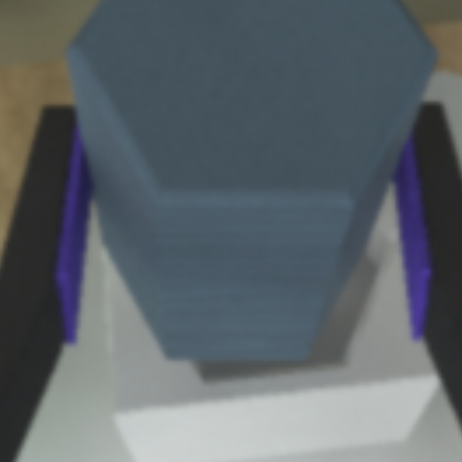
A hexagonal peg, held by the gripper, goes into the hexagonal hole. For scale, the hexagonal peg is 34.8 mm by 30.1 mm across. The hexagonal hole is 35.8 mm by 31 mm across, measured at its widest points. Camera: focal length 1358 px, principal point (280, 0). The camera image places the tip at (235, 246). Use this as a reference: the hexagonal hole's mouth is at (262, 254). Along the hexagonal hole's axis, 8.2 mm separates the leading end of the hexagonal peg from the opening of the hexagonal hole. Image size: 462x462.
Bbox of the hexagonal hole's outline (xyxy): [139, 144, 385, 373]
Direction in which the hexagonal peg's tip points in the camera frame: [-0.06, 0.46, 0.89]
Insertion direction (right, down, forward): [-0.02, 0.46, 0.89]
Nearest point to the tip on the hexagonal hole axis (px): (263, 236)
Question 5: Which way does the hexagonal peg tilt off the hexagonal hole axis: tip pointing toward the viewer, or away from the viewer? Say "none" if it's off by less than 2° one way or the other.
none
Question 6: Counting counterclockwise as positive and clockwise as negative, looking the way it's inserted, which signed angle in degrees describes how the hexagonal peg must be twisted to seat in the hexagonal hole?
6°
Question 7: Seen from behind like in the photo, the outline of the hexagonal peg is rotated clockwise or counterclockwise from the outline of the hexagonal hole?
clockwise
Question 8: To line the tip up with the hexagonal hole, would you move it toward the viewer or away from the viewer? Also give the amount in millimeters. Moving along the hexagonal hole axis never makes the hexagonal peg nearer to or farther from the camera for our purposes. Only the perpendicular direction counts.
Away, 1.4 mm
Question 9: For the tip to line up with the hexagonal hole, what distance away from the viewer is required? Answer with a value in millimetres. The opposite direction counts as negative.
1.4
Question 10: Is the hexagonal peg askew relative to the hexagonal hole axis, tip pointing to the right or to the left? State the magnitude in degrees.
Left, 2°
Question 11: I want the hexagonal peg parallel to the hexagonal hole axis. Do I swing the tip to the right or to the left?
Right
